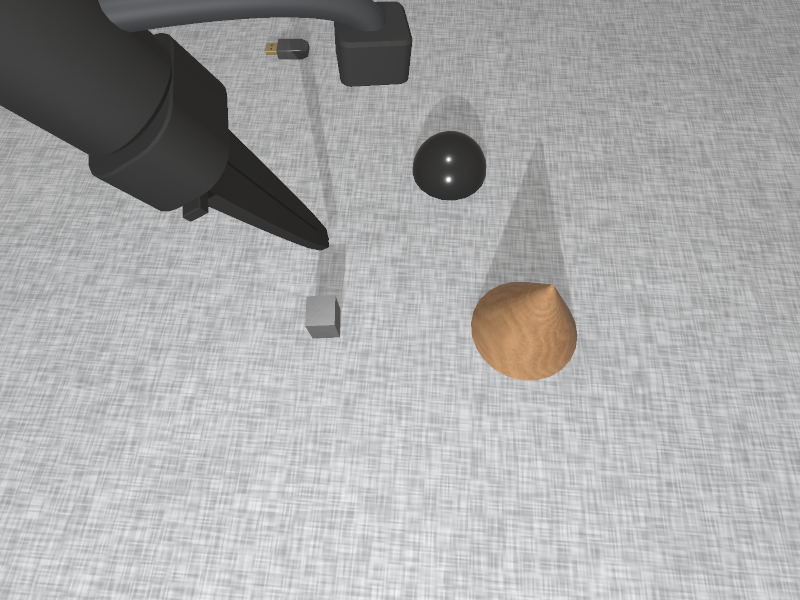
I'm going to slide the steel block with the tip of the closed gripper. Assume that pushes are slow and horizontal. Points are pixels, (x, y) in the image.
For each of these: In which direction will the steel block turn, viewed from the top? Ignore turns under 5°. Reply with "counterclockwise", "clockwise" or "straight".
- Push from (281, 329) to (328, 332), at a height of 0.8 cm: counterclockwise
